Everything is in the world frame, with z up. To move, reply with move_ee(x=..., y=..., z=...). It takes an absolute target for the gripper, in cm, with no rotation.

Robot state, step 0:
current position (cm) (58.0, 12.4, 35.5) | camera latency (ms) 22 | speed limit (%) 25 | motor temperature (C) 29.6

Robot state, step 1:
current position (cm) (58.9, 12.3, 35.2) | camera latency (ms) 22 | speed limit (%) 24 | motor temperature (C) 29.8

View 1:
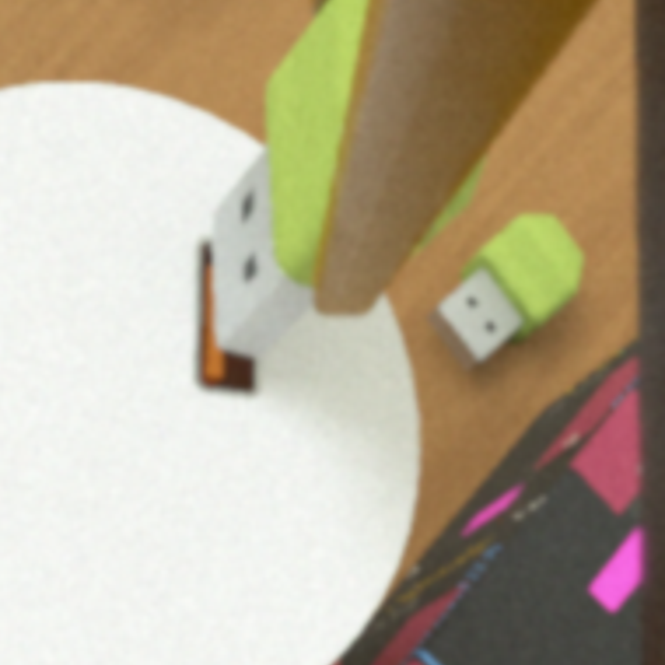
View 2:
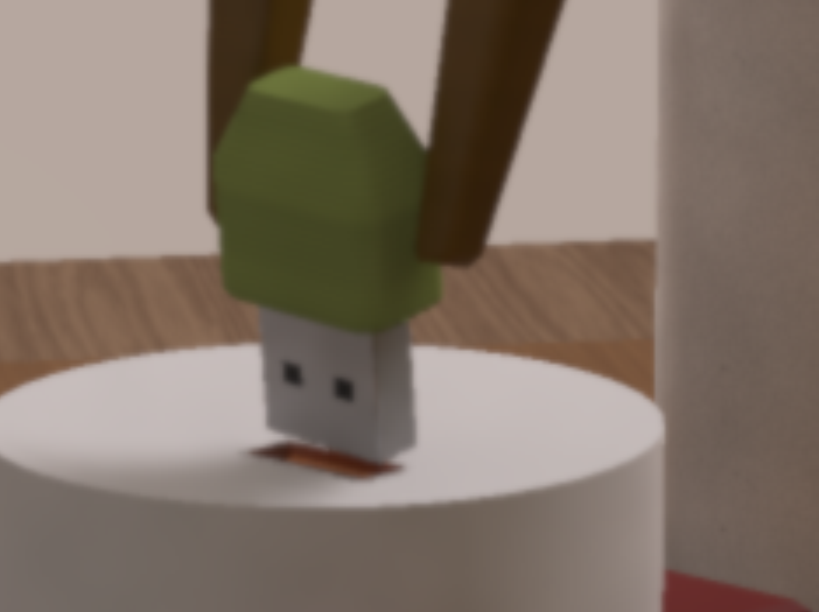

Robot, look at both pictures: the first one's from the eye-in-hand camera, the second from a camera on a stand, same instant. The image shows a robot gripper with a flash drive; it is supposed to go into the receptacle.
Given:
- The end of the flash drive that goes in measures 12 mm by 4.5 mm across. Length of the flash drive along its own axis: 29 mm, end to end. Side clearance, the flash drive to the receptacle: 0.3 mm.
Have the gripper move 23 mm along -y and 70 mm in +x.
move_ee(x=65.9, y=10.0, z=35.2)
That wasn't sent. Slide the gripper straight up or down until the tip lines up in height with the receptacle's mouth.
move_ee(x=58.9, y=12.3, z=35.0)
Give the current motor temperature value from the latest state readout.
29.8 C
